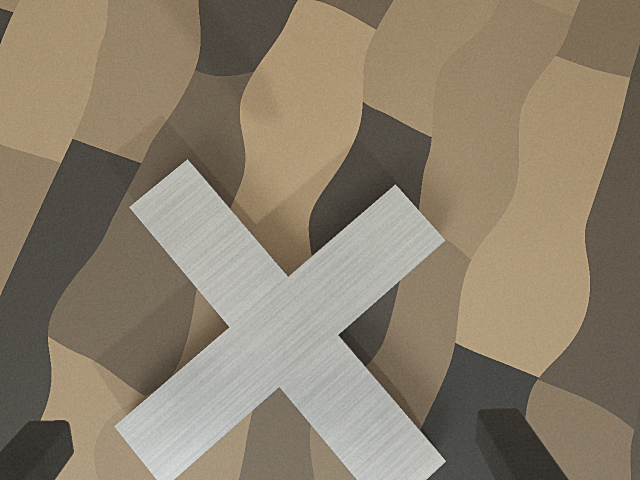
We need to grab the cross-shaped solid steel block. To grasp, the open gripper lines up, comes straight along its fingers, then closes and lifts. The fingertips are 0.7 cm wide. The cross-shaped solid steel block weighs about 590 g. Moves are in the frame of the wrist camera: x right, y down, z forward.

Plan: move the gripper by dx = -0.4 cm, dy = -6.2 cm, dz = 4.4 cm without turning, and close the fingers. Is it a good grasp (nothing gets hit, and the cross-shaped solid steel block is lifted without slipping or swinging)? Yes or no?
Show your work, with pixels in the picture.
Open fingertips: (126, 190) and (419, 184)
Their height above the table: 2.5 cm
Way in: clear.
Between the pads: nothing. They close 1.2 cm short of it.
Answer: No

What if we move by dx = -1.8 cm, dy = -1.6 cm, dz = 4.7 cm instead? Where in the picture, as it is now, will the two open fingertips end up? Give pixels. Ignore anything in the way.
(87, 331) and (376, 324)

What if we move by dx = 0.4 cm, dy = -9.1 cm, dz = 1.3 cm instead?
(113, 69) and (475, 63)

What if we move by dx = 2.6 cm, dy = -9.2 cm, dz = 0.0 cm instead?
(182, 45) and (583, 39)

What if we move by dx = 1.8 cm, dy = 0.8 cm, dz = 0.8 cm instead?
(160, 458) and (537, 448)

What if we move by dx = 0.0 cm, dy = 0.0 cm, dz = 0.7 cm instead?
(87, 425) and (466, 415)

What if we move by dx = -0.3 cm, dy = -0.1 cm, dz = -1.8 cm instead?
(15, 467) and (490, 454)
